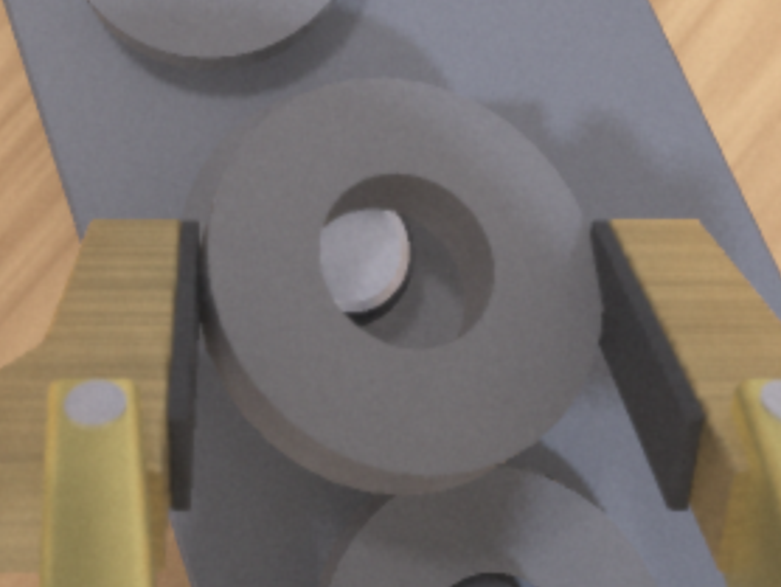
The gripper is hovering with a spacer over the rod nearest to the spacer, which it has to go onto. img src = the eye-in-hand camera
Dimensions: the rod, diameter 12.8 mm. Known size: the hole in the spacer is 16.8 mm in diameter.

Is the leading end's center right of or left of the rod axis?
Right

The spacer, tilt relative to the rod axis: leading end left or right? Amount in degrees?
Left, 9°

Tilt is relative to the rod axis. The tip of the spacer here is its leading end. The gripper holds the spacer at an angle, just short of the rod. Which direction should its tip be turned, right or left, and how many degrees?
Right, 9 degrees

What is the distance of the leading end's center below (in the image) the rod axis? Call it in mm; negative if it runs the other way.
4.1

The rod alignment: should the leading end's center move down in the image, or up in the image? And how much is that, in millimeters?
Up, 4.1 mm

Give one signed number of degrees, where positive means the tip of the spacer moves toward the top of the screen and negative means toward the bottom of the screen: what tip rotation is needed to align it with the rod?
18

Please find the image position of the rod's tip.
[349, 249]

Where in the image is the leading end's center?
[383, 289]

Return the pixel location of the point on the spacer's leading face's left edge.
[195, 280]

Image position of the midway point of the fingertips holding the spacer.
[392, 261]

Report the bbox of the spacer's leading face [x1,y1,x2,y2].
[196, 118, 564, 495]

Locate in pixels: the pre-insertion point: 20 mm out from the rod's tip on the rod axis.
[369, 241]

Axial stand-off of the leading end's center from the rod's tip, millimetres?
Unclear from nearly end-on: probably 0 to 13 mm. A side view would settle it.

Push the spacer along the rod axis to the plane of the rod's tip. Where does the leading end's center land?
[375, 289]

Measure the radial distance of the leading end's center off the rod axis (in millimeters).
4.9 mm
